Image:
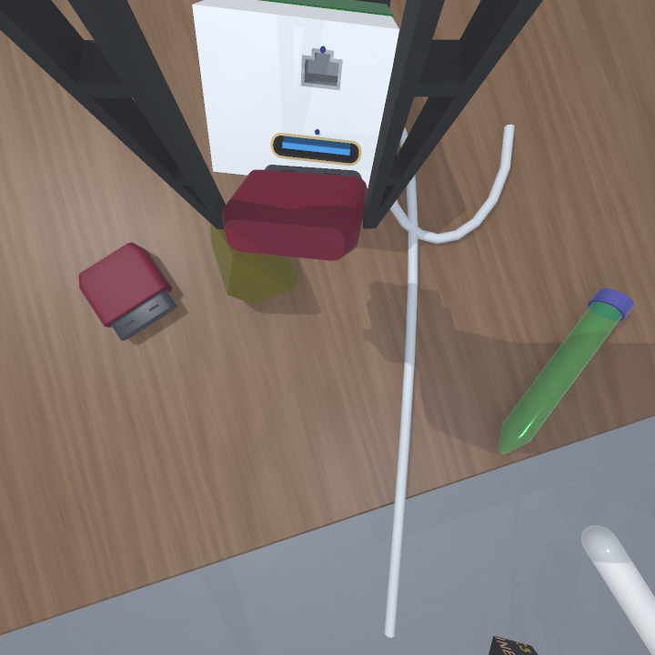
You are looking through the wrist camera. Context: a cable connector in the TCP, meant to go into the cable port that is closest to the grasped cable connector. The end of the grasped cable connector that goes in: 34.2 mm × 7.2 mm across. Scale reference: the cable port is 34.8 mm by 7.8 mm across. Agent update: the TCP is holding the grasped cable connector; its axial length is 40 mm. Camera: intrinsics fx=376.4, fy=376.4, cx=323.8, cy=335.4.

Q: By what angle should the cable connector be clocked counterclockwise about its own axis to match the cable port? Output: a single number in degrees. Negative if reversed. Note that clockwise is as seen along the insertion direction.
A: -5.0
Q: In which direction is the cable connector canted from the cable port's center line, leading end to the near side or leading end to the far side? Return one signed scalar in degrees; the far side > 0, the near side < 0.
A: -1.6
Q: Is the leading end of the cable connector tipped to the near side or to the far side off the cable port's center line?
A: near side
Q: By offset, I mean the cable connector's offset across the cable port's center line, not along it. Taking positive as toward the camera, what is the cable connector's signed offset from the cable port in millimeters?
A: +1.6 mm
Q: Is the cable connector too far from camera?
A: No
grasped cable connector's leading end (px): [312, 177]
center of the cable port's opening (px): [316, 149]
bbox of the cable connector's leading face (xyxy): [263, 163, 362, 191]
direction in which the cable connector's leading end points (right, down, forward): [0.17, -0.71, 0.68]
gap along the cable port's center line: 30.0 mm
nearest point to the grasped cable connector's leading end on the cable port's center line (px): [310, 181]
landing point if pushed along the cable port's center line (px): [318, 145]
